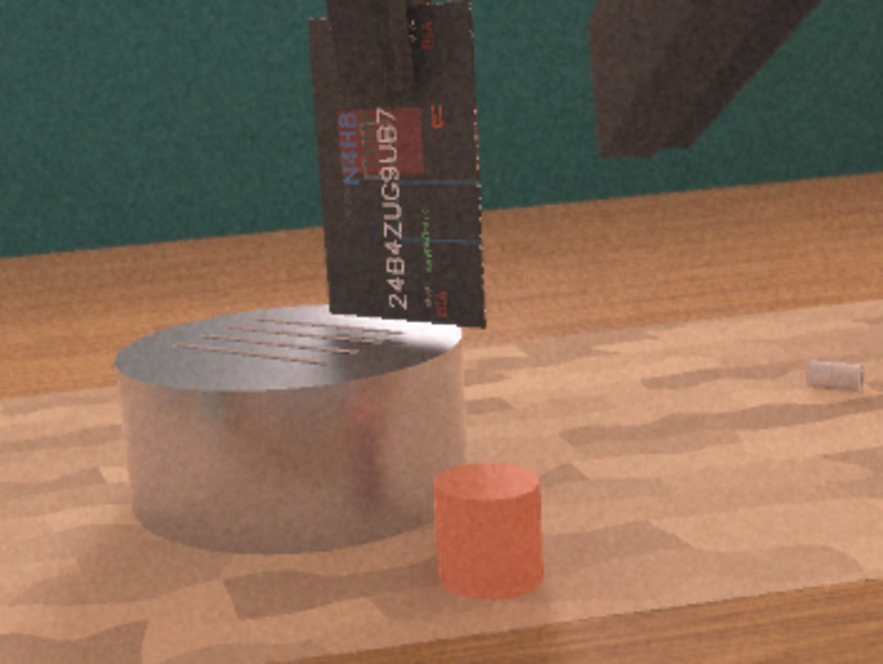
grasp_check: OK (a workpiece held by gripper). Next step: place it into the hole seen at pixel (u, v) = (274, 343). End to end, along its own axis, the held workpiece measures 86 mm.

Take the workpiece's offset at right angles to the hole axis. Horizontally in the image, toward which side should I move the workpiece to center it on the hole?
The left.
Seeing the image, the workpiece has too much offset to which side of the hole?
The right
